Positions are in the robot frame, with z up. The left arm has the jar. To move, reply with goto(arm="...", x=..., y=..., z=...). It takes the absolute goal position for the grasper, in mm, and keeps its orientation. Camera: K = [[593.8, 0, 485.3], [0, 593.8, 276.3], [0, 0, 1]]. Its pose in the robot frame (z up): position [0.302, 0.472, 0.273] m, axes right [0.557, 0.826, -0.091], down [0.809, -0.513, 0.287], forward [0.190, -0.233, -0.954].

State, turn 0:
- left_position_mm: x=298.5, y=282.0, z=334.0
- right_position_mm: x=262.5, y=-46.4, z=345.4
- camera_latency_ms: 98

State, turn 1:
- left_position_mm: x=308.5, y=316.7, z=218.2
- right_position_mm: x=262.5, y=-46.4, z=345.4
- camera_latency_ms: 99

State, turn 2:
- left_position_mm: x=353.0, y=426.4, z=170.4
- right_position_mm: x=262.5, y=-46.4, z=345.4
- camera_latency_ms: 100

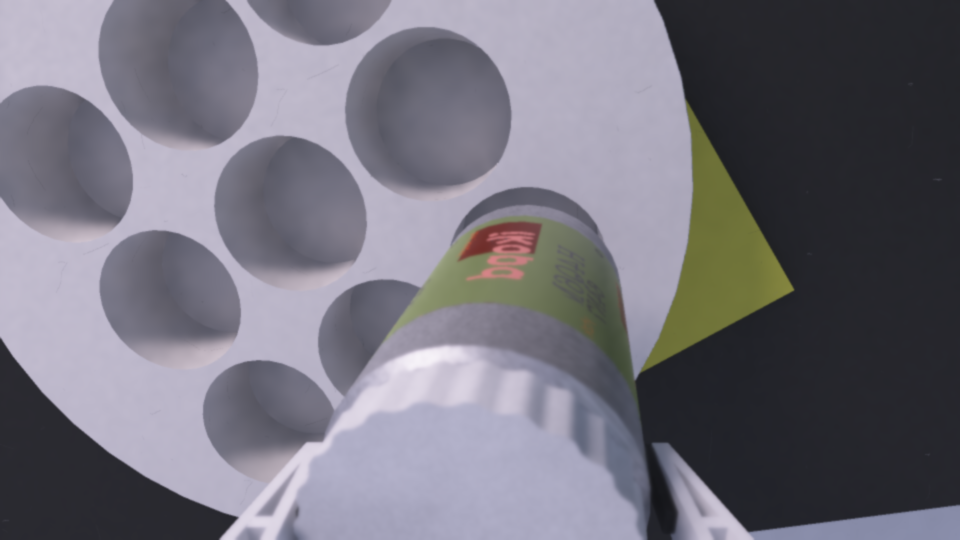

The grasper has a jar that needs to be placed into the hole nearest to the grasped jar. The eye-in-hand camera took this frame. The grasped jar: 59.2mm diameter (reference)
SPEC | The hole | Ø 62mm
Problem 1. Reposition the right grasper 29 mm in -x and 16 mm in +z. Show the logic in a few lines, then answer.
Now at x=262.5, y=-46.4, z=345.4
Move by x=-29.0, y=0.0, z=16.0
x: 262.5 - 29.0 = 233.5
y: -46.4 + 0.0 = -46.4
z: 345.4 + 16.0 = 361.4
Answer: goto(arm="right", x=233.5, y=-46.4, z=361.4)
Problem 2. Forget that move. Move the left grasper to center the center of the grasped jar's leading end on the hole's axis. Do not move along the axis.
goto(arm="left", x=353.7, y=424.2, z=170.4)
